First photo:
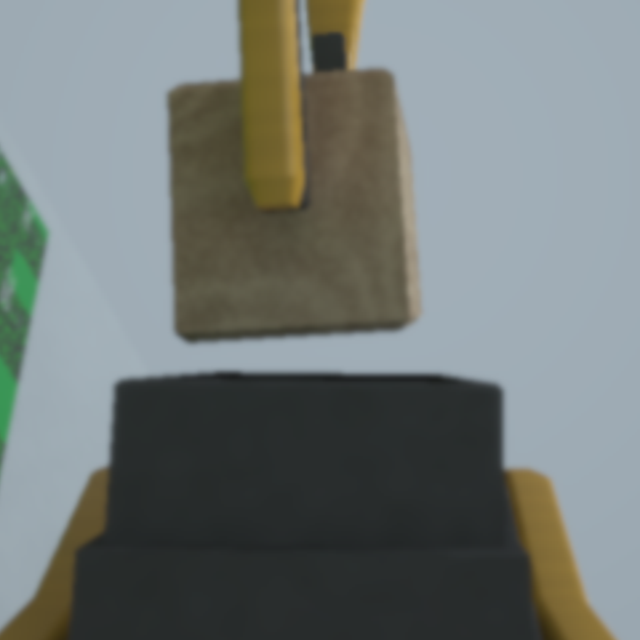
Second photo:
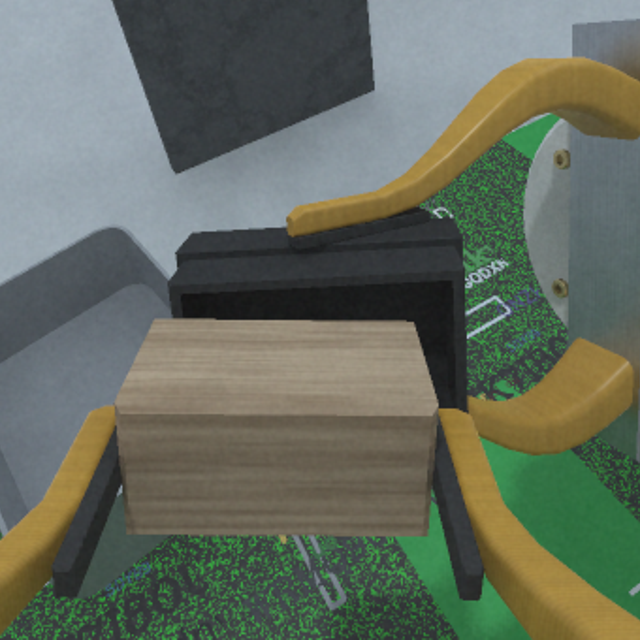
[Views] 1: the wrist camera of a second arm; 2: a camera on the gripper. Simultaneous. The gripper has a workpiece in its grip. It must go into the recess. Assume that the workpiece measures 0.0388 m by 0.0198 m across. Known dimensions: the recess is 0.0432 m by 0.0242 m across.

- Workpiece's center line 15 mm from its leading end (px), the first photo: [315, 188]
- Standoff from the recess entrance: 4.4 mm
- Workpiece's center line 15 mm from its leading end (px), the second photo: [279, 437]
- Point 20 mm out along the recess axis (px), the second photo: [312, 428]
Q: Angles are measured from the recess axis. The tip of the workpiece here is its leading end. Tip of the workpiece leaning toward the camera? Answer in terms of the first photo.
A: No
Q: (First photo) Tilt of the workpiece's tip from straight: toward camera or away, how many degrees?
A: Away, 3°
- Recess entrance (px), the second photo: [320, 357]
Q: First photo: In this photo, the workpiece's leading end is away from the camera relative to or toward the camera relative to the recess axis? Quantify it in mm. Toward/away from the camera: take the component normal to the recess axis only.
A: 5.4 mm away
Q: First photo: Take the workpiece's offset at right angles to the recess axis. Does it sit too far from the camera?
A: Yes.
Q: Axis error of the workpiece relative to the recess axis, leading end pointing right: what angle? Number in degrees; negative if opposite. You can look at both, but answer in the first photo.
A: 4
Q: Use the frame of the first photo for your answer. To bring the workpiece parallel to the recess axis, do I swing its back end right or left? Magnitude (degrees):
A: 4° right
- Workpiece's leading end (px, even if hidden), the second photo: [284, 374]
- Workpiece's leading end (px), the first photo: [322, 331]
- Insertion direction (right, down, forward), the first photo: [-0.01, 0.98, -0.20]
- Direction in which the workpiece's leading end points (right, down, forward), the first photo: [0.06, 0.99, -0.14]
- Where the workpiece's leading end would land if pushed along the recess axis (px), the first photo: [321, 374]
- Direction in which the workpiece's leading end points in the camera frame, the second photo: [-0.01, -0.30, 0.95]
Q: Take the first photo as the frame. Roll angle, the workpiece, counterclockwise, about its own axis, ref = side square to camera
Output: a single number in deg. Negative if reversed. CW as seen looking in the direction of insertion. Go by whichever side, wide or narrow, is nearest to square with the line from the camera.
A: -8
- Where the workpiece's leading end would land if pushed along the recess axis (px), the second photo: [287, 360]
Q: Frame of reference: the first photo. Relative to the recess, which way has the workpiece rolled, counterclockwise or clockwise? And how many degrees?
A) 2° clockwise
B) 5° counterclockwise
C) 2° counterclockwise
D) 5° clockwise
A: D
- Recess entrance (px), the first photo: [322, 375]
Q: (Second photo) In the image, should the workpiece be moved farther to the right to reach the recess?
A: Yes
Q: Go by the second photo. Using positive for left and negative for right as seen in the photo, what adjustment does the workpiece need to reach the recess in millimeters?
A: -5.2 mm
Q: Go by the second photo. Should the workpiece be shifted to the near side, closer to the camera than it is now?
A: Yes
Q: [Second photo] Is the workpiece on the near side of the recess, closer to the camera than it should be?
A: No
